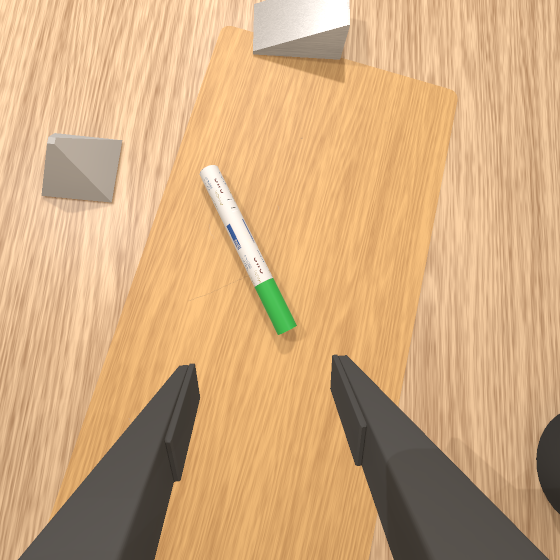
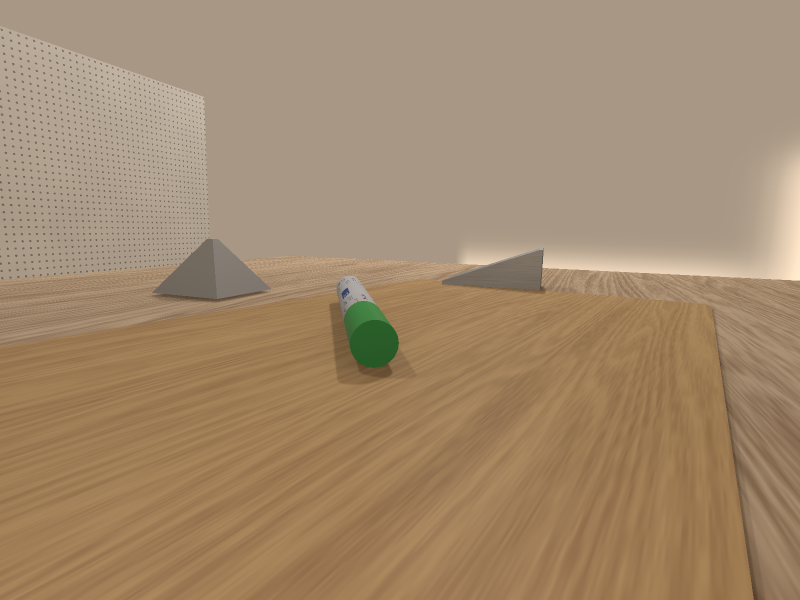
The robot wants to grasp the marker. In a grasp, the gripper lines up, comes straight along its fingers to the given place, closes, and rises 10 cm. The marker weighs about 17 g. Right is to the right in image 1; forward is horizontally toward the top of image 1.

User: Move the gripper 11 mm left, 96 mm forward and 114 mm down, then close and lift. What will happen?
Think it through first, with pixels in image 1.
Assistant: Open fingertips: (221, 212) and (276, 210)
Their height above the table: 25 mm
Way in: clear.
Between the pads: nothing. They close 7 mm short of it.
Answer: The fingers miss it, and close on air.

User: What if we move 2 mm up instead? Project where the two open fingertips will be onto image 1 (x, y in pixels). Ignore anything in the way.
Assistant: (196, 381) and (332, 372)

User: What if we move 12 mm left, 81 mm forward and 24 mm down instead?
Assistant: (190, 167) and (285, 165)

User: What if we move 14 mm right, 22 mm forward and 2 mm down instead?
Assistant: (248, 307) and (371, 301)

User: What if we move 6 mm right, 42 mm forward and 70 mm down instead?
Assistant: (239, 276) and (310, 273)
